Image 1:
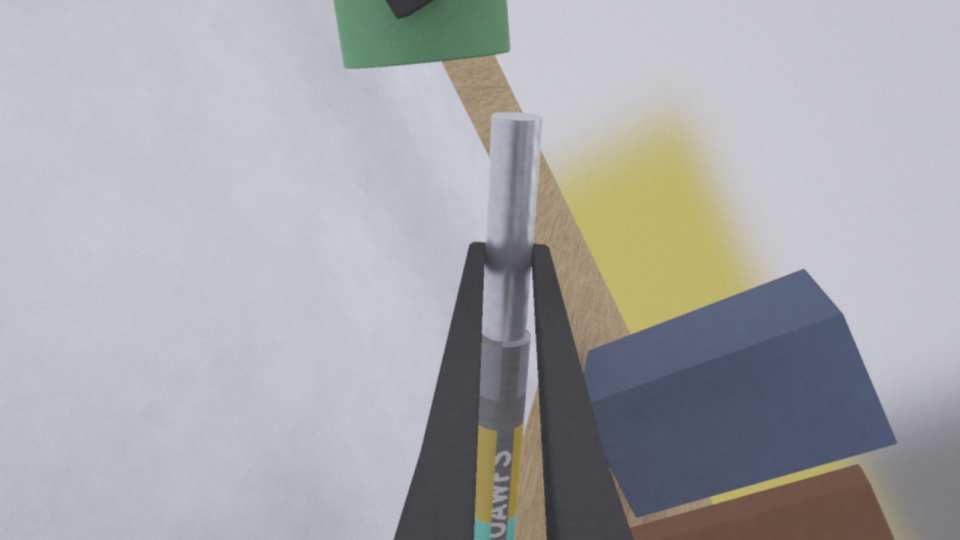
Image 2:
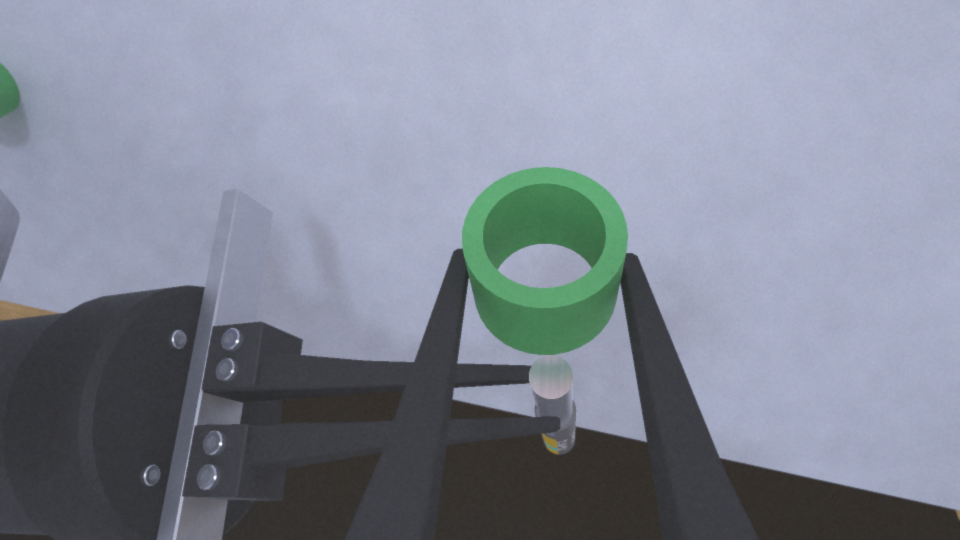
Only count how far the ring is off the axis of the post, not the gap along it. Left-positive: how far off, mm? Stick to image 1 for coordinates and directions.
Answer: 15 mm

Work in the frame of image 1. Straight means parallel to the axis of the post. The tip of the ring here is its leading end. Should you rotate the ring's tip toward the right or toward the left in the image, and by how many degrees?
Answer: Toward the left, 8°

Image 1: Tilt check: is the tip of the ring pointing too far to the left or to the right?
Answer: right

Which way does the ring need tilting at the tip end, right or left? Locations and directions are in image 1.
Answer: Left

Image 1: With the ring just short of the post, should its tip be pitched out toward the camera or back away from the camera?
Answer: Back away from the camera

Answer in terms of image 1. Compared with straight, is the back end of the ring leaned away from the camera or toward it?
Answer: Away from the camera
